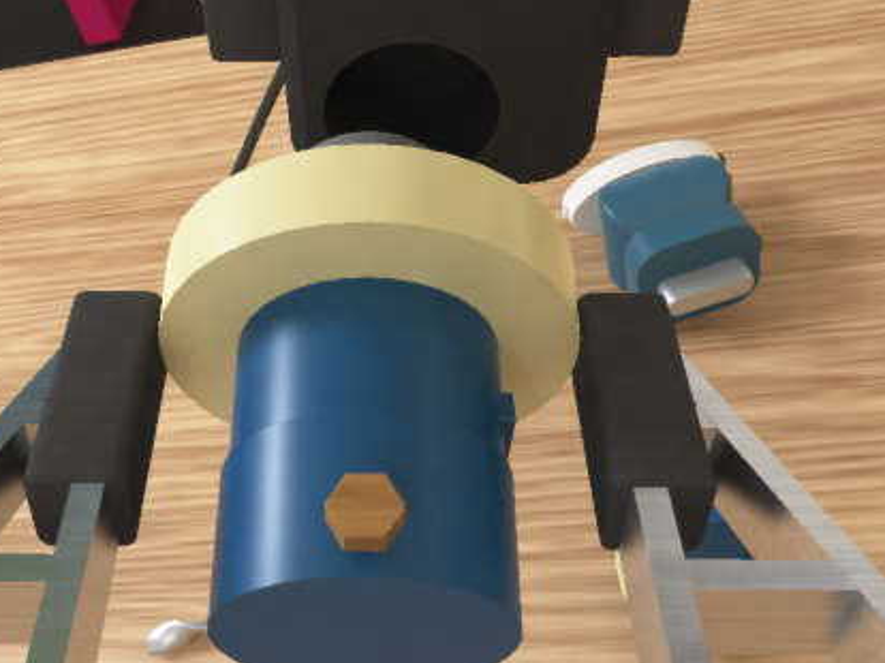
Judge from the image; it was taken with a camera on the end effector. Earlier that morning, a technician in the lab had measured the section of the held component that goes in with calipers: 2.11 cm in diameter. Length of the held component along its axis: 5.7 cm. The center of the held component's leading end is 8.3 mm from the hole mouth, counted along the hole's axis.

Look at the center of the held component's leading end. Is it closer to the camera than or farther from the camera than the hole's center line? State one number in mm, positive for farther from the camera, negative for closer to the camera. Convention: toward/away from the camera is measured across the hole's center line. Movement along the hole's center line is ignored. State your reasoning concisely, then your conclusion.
Tip at (370, 188), hole at (411, 113)
Gap along the axis ≈ 8.3 mm
Pushed straight in, it lands at (371, 141)
Its miss has a component of 27.9 px farther from the camera
Scale that way ≈ 6.0 px/mm
Offset = 27.9 / 6.0 = 4.6 mm
=> 4.6
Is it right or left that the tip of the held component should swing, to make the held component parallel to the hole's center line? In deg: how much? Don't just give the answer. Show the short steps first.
Tip at (370, 188)
50 mm back along its center line: (365, 568)
If it were straight, that would be at (358, 554)
The difference has a component of 6.9 px right
At about 10.05 px/mm, that's 6.9 / 10.05 = 0.7 mm
Its tail end leans asin(0.7 / 50) = 1° that way, so its tip points left
=> right, 1°
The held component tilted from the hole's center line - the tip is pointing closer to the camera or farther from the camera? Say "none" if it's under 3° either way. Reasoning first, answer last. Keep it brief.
If it were straight, the held component would be seen about 45° from end-on
It's seen about 49° from end-on
Its tail end leans 49 - 45 = 4° farther from the camera, so its tip points closer to the camera
=> closer
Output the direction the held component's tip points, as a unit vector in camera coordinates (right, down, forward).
[0.02, -0.84, 0.54]
